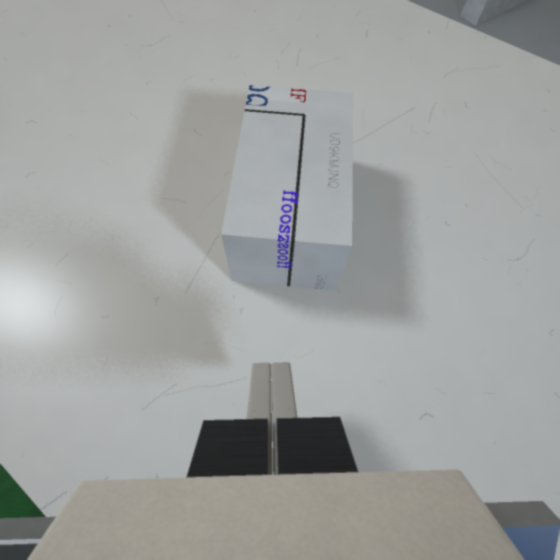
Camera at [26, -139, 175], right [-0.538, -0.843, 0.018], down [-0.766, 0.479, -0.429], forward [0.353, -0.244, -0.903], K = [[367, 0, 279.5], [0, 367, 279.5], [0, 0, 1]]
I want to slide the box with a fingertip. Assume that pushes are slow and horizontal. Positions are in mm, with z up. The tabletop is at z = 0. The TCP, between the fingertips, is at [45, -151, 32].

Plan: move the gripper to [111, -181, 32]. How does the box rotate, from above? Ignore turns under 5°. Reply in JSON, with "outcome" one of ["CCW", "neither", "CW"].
{"outcome": "CW"}

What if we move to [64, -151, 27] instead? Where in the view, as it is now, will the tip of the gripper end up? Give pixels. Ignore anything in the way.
[246, 350]

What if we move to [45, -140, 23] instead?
[247, 408]
